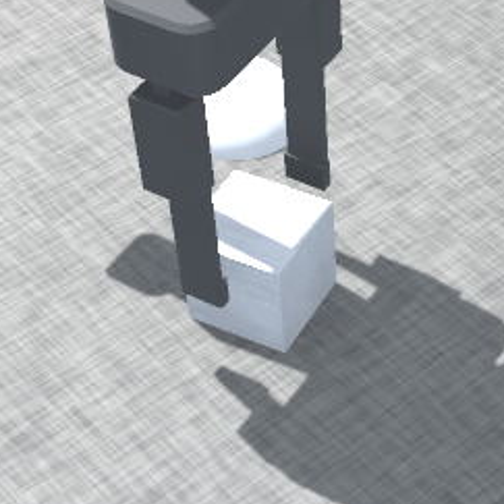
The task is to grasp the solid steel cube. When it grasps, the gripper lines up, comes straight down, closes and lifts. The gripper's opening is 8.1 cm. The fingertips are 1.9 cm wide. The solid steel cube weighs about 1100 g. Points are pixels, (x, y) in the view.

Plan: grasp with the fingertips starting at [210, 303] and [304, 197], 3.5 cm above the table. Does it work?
Yes.
